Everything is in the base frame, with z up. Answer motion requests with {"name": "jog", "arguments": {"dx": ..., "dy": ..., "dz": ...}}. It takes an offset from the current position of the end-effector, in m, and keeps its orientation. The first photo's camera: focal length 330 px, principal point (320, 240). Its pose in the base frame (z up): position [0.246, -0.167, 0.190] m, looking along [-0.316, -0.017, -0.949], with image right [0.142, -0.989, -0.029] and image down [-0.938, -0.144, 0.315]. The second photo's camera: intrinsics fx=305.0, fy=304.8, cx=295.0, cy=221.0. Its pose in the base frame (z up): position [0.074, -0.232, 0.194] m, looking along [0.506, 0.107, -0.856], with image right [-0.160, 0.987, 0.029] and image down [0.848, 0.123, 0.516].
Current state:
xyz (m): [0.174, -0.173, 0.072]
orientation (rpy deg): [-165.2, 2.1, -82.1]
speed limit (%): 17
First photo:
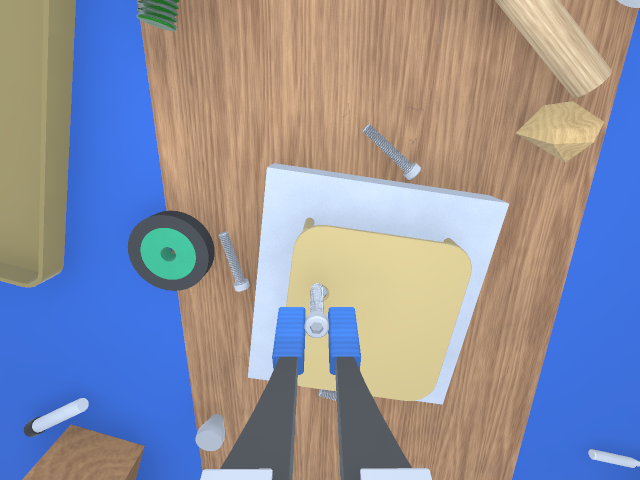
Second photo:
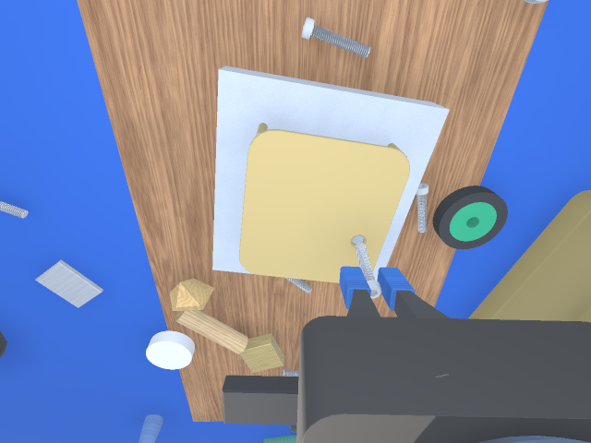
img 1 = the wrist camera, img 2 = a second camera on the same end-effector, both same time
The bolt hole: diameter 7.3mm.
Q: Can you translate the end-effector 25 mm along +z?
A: {"name": "jog", "arguments": {"dx": 0.000, "dy": 0.000, "dz": 0.025}}
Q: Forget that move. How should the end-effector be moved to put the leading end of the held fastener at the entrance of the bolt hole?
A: {"name": "jog", "arguments": {"dx": -0.003, "dy": -0.002, "dz": 0.000}}
